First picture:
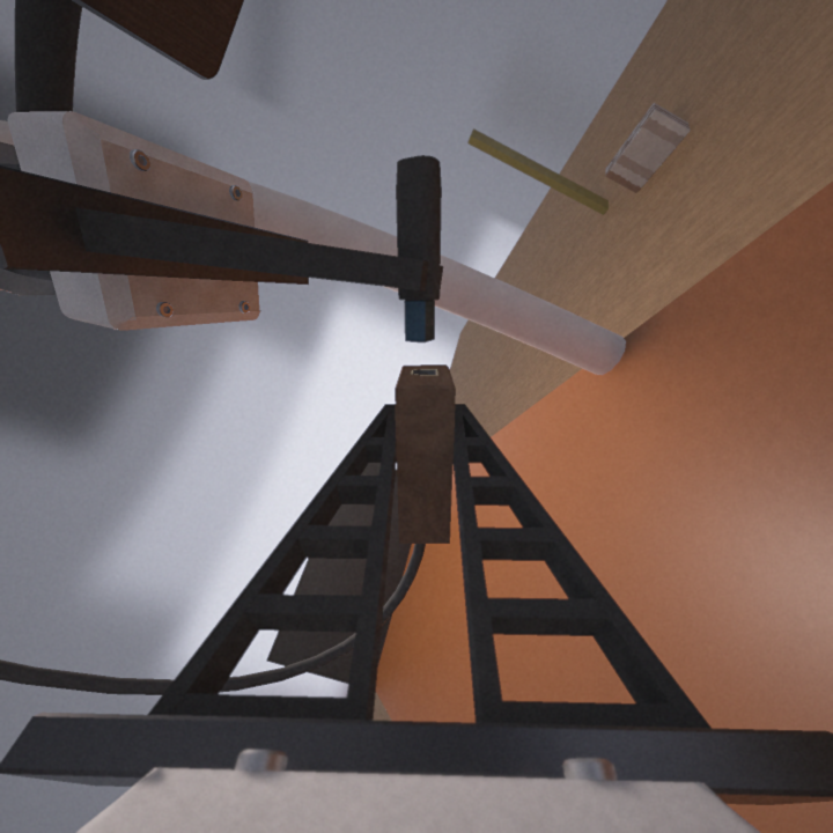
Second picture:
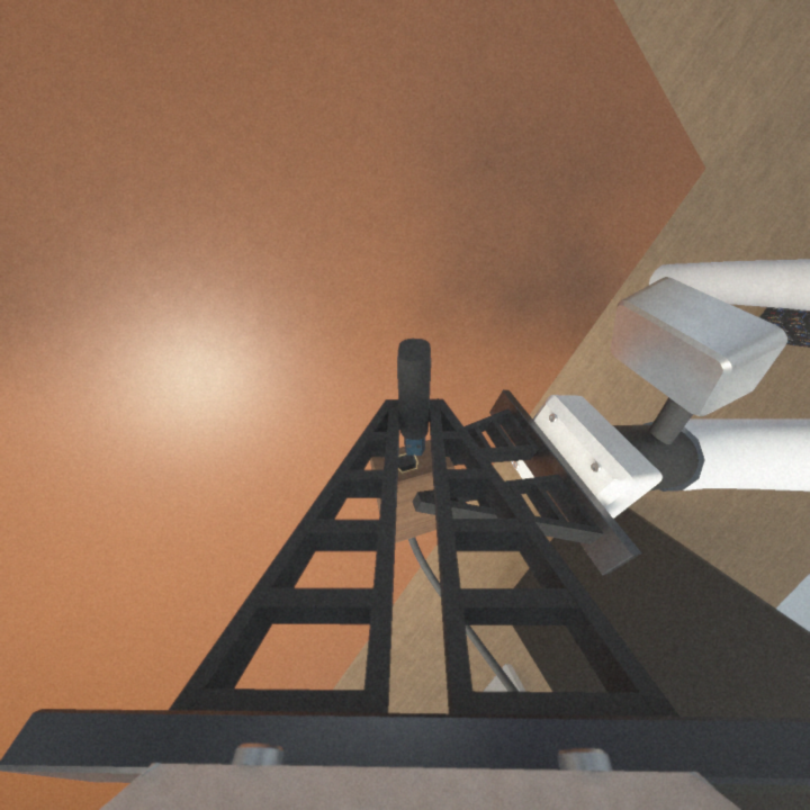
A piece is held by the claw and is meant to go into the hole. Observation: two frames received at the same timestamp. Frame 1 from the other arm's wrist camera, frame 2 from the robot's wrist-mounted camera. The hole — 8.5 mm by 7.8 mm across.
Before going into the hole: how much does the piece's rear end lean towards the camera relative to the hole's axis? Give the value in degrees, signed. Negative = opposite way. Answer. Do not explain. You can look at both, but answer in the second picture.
0
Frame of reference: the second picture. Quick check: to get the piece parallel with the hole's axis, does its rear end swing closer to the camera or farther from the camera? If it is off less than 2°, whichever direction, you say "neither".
neither
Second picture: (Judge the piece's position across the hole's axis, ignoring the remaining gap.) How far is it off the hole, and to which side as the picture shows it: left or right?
3 mm to the right
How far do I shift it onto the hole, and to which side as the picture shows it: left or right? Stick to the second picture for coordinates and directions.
3 mm to the left
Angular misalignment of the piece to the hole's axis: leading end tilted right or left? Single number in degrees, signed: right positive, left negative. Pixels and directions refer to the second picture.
0
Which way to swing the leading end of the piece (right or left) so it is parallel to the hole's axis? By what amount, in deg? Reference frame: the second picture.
0°
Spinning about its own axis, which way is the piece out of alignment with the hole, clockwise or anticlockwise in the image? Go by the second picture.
It's out clockwise.
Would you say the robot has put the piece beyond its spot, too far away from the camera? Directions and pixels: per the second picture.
No
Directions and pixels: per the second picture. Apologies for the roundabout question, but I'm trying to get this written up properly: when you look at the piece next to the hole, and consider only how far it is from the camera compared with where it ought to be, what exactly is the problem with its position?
It's too close to the camera
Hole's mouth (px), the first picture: [424, 372]
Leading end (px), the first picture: [419, 341]
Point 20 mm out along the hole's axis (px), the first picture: [424, 308]
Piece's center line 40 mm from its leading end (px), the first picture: [418, 189]
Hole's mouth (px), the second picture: [406, 462]
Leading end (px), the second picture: [414, 448]
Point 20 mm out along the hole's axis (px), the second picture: [405, 430]
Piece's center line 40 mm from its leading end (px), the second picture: [414, 365]
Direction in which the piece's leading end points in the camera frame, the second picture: [0.02, 0.70, 0.72]
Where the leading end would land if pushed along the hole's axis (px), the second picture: [414, 463]
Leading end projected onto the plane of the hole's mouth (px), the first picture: [419, 374]
